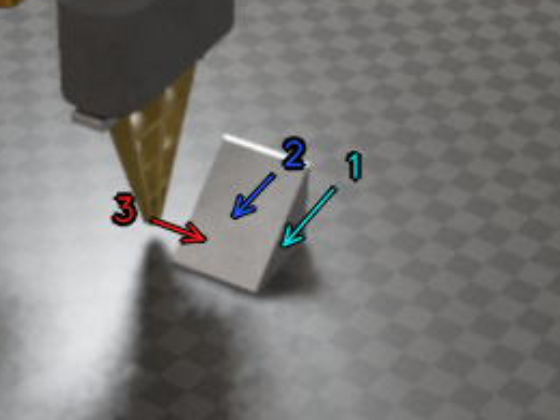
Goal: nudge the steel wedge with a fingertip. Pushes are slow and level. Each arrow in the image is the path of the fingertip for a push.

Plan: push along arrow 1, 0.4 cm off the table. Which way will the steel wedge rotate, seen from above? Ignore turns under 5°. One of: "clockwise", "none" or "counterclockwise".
clockwise
